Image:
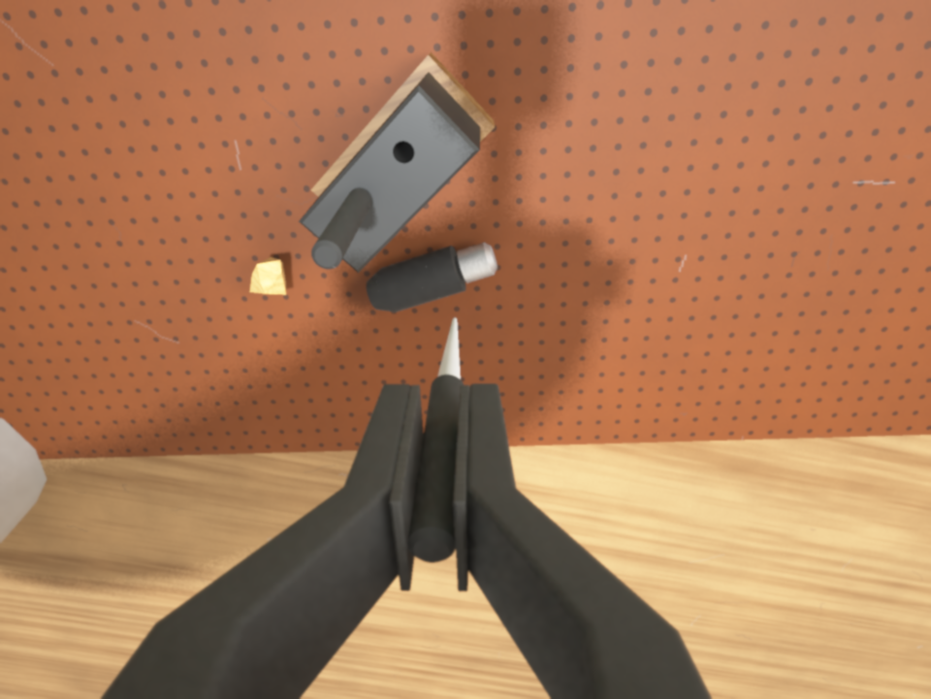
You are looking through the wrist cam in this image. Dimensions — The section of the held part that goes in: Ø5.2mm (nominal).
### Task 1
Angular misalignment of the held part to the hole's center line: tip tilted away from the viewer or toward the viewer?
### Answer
away

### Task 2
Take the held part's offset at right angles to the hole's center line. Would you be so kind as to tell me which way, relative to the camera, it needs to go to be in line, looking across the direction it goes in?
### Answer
Toward the camera

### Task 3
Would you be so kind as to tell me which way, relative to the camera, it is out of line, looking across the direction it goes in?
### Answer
Away from the camera

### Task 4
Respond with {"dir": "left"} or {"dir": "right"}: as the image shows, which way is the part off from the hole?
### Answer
{"dir": "right"}

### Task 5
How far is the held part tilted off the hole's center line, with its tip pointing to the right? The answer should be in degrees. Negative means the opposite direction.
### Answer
+1

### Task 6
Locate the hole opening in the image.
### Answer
(403, 152)

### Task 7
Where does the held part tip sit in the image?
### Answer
(454, 319)

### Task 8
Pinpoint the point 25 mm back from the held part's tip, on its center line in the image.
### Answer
(449, 369)

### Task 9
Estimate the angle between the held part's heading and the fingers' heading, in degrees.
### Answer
2°

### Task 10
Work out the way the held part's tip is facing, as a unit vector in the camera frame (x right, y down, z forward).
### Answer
[0.03, -0.48, 0.88]

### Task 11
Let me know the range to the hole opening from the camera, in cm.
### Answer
17.4 cm

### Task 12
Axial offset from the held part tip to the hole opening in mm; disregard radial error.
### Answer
Unclear when looking along the axis: probably 21 to 39 mm. A look from the side would help.

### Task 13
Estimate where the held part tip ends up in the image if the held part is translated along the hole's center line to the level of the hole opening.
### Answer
(459, 265)
